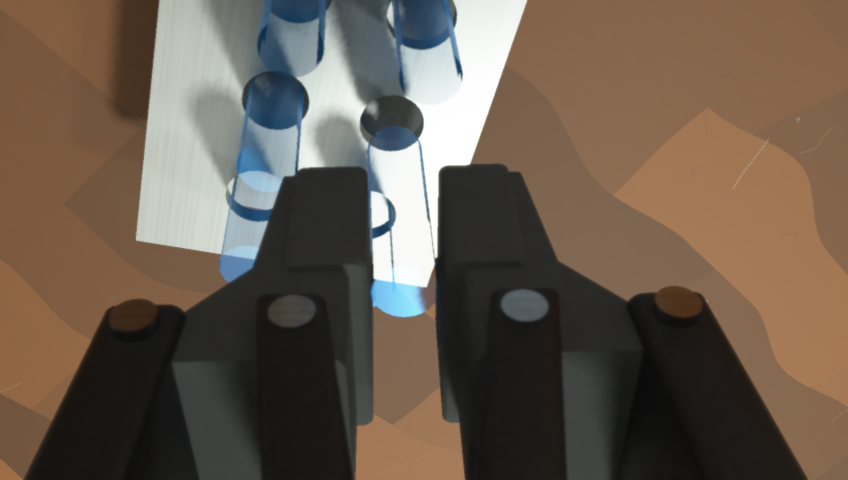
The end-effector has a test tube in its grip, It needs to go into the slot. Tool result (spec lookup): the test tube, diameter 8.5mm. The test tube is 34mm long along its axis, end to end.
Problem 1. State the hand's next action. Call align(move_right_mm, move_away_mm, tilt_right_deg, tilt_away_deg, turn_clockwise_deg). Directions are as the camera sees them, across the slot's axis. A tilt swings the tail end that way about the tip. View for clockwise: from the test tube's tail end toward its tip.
align(-0.1, -0.2, 0, 0, 0)
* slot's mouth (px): [392, 124]
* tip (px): [394, 147]
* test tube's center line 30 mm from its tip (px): [404, 272]
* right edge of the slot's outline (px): [424, 121]
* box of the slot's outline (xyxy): [359, 95, 424, 151]
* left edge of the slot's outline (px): [359, 126]
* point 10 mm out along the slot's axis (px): [394, 158]
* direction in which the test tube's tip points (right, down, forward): [-0.07, -0.61, 0.79]
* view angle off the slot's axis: 30.8°
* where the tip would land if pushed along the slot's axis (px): [392, 125]
